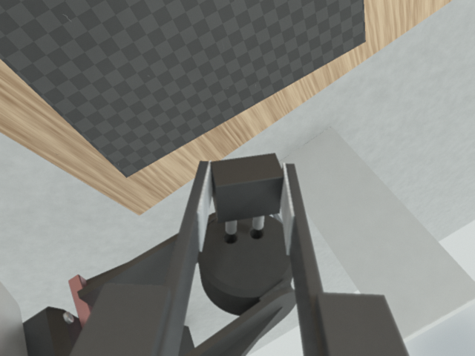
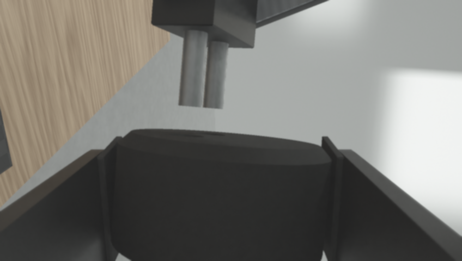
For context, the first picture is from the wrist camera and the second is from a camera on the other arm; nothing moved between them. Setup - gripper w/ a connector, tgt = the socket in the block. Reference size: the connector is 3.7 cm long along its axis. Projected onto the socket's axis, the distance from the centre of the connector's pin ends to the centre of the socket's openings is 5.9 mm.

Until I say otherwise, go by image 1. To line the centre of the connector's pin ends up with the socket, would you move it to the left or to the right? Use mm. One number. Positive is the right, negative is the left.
0

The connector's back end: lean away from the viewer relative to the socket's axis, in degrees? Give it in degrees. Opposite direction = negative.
0

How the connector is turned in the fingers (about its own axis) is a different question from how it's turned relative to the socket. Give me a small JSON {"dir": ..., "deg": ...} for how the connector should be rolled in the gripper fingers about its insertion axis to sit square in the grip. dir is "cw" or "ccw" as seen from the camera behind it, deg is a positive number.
{"dir": "cw", "deg": 14}

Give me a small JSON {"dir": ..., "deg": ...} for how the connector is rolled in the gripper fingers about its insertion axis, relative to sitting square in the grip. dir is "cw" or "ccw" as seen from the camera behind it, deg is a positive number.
{"dir": "ccw", "deg": 14}

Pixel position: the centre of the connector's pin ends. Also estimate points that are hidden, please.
[244, 227]

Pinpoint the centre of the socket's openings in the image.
[243, 235]

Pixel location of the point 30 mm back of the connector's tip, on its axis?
[246, 180]

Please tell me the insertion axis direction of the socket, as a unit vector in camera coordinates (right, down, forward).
[-0.01, 0.69, 0.73]

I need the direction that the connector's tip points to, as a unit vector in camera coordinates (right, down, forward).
[-0.01, 0.69, 0.73]

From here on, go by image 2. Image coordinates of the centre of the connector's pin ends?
[202, 107]

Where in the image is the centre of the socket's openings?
[198, 134]

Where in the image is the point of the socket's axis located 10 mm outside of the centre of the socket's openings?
[202, 88]

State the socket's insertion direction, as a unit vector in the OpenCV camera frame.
[-0.08, 1.00, 0.05]

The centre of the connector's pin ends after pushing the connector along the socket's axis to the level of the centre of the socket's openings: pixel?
[200, 134]

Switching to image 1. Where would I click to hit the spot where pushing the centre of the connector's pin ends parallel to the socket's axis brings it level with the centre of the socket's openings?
[244, 235]
